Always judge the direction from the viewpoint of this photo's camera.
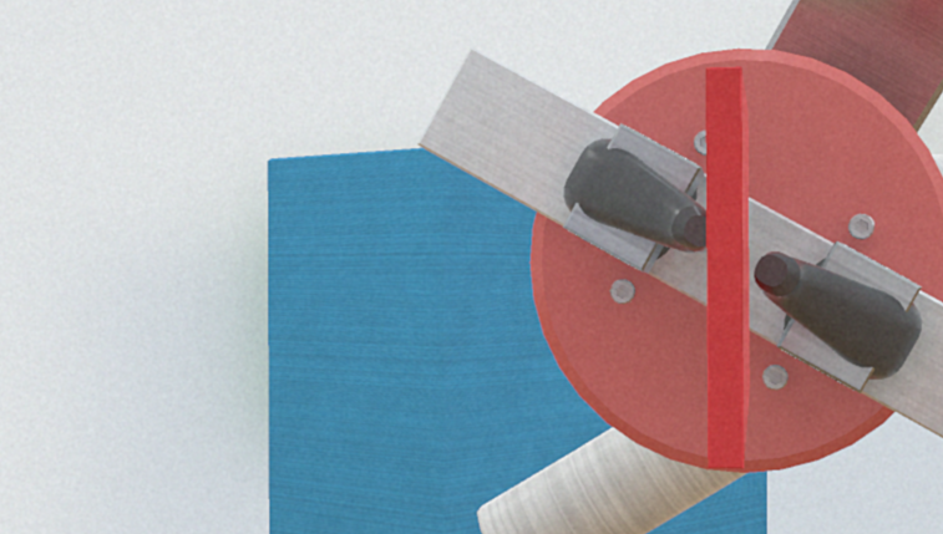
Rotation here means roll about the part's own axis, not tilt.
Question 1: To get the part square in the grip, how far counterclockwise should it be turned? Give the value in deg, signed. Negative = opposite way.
-29

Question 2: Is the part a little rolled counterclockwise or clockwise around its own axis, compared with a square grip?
Counterclockwise
